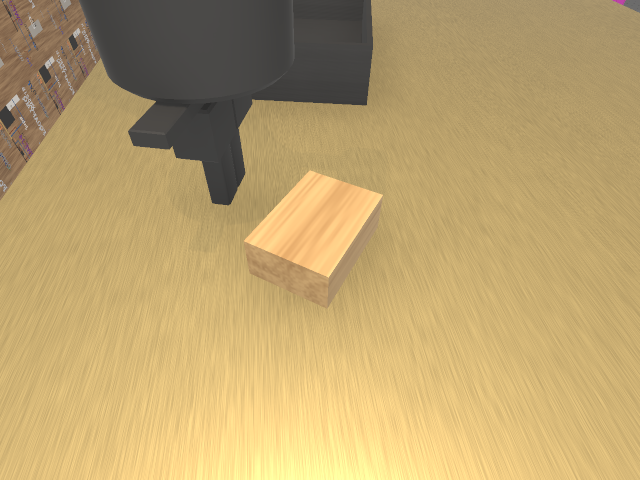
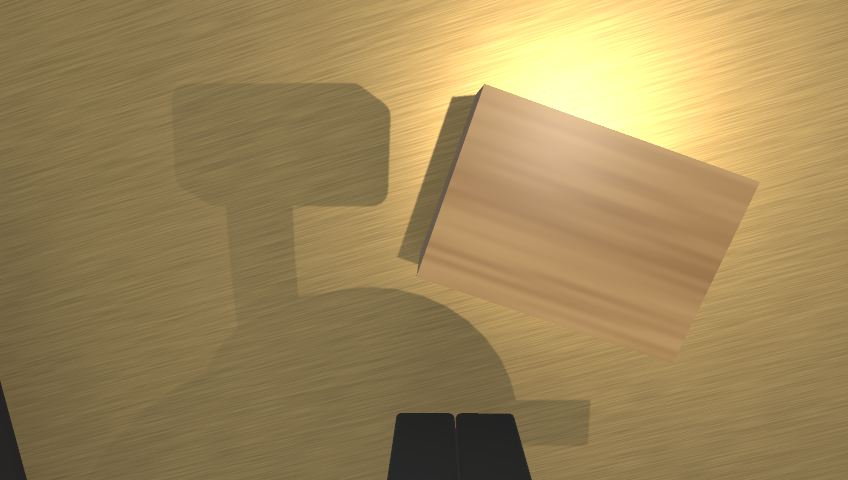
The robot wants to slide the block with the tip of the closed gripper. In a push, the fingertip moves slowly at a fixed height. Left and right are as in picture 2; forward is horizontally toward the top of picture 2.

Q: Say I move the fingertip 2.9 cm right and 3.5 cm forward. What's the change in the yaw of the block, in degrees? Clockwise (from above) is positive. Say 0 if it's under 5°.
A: -20

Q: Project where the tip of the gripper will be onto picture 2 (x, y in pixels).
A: (589, 284)

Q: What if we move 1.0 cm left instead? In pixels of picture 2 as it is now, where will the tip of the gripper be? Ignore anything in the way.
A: (411, 428)
